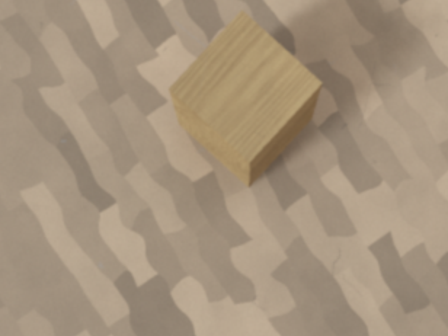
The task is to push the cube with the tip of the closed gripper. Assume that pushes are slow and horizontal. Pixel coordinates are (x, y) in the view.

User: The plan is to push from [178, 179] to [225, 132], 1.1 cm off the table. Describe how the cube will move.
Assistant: It slides along with almost no turn.
